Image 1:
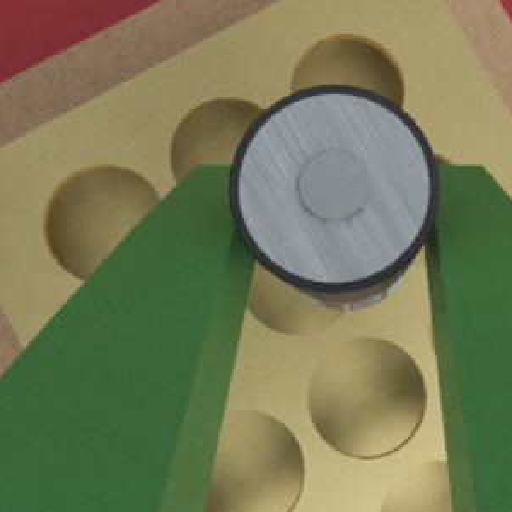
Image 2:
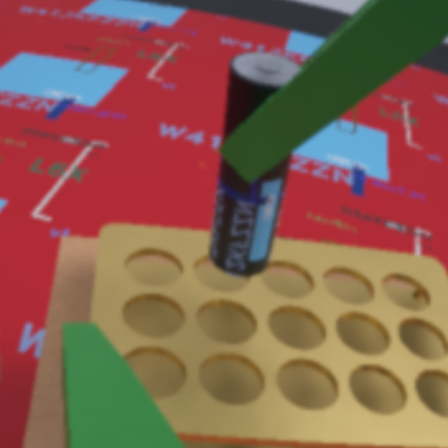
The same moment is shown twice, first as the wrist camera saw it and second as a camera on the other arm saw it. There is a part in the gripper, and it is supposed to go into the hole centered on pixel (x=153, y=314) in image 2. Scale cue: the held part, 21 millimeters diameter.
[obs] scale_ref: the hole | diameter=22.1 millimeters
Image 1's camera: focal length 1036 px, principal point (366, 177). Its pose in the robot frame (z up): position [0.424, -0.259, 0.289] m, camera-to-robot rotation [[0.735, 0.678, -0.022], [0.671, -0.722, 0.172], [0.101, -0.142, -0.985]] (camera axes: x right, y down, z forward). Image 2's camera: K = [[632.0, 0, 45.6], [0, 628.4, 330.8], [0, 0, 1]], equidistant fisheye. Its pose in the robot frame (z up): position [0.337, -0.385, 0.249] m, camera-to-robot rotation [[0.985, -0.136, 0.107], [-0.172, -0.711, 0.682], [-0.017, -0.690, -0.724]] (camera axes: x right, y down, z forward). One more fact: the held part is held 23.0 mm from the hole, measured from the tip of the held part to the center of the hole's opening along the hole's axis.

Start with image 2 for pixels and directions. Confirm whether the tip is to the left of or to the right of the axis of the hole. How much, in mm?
right, 25 mm
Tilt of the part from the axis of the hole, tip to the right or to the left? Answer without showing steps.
right
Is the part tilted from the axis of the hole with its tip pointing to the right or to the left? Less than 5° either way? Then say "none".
none
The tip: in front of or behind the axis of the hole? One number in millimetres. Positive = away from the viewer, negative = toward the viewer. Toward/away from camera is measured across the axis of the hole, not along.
13
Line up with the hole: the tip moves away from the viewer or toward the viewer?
toward
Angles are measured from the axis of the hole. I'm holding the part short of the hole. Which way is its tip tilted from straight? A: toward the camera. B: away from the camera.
B
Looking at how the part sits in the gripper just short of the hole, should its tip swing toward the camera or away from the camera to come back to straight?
Its tip should swing 5° toward the camera.
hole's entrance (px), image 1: (229, 155)
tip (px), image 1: (347, 247)
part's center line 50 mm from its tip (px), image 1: (339, 211)
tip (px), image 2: (239, 255)
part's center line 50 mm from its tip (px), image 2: (259, 129)
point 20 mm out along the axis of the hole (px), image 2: (159, 271)
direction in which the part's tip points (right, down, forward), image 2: [0.09, 0.63, 0.77]
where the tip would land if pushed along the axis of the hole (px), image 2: (227, 304)
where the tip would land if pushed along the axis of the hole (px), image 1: (337, 256)
